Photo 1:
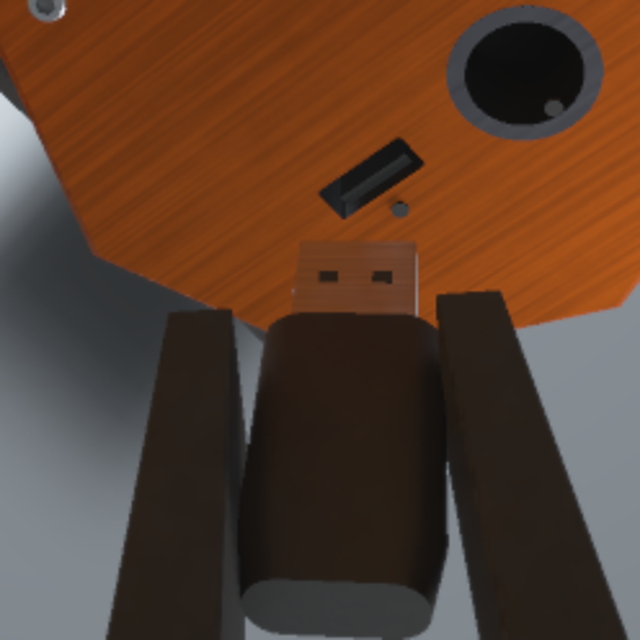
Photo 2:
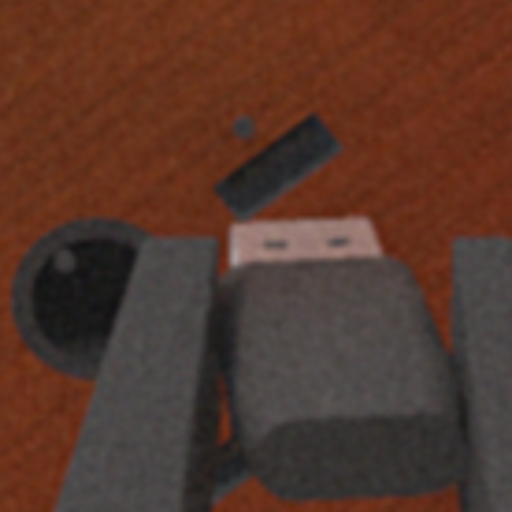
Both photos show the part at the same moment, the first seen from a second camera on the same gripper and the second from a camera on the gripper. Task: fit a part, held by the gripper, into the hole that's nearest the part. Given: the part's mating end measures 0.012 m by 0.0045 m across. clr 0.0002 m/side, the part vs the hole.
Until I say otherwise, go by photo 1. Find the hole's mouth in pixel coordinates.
(370, 178)
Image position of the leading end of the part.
(358, 257)
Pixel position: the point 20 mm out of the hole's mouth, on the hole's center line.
(371, 294)
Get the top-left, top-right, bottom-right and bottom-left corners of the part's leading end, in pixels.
(299, 239), (416, 239), (418, 275), (302, 274)
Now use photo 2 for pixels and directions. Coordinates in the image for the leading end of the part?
(300, 244)
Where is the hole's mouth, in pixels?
(277, 168)
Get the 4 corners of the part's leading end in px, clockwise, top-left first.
(231, 223), (369, 217), (369, 266), (232, 272)
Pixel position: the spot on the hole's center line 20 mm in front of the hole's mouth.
(289, 248)
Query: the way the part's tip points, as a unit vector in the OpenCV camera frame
[-0.07, -0.24, 0.97]
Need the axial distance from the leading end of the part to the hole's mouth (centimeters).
1.59 cm
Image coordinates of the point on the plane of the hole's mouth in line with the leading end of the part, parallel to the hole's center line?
(290, 181)
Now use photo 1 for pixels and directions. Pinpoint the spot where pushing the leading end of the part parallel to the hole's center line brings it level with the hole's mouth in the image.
(359, 168)
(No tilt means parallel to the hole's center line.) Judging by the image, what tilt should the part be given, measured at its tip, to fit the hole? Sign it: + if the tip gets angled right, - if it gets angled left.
-2°
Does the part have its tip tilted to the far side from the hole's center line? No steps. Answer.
No
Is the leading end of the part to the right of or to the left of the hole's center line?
Left
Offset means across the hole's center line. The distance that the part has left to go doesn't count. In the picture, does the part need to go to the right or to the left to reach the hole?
It needs to go to the right.
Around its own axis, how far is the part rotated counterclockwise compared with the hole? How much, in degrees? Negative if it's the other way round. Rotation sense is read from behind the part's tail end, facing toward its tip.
-37
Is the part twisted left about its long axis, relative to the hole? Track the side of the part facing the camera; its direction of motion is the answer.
No
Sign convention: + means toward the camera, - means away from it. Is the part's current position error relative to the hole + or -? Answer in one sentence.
The error is +.
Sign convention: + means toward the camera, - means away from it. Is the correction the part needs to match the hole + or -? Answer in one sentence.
The correction is -.
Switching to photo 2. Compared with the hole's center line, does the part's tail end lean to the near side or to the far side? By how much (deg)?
Near side, 1 degree
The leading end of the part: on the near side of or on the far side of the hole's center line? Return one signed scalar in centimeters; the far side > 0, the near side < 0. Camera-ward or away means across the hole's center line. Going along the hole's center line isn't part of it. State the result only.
+0.15
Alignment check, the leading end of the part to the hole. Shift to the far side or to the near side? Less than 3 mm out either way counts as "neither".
neither
